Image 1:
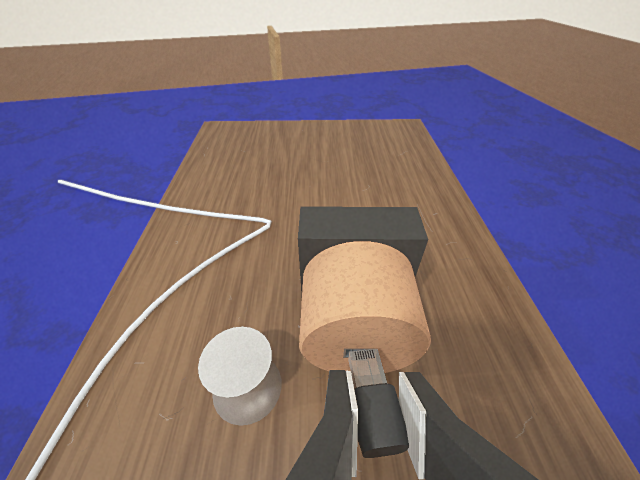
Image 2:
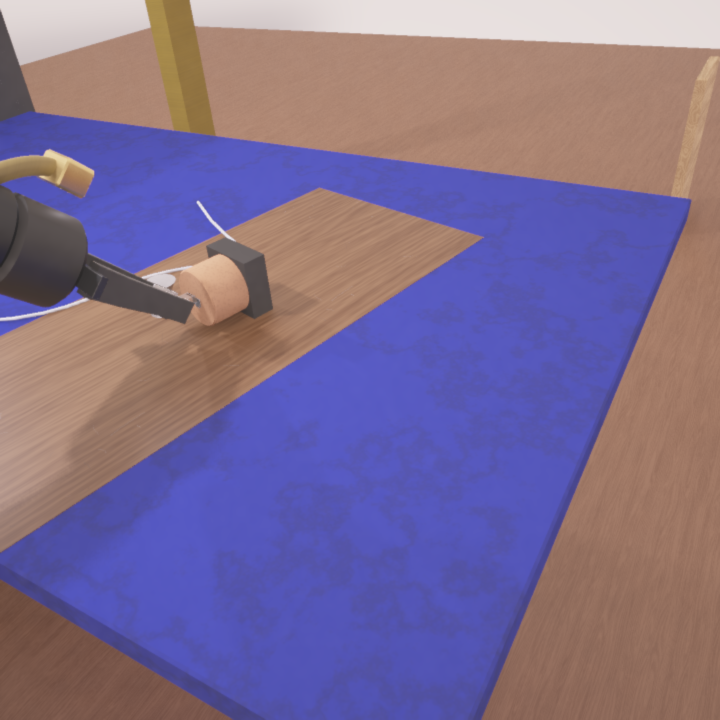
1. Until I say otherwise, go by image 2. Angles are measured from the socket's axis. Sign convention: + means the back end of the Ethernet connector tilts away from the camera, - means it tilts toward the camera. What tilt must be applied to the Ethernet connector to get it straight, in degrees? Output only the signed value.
+7.9

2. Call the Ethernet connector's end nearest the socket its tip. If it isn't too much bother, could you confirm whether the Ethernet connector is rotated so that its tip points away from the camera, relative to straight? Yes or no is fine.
Yes

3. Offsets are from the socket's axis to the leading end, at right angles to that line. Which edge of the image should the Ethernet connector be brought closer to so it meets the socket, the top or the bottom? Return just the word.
bottom

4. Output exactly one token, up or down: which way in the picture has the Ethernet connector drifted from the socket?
up

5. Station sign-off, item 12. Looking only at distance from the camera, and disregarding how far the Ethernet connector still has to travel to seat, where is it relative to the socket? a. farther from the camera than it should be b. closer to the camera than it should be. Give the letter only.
b

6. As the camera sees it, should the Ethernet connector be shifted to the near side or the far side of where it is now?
the far side

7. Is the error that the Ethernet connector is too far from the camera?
No
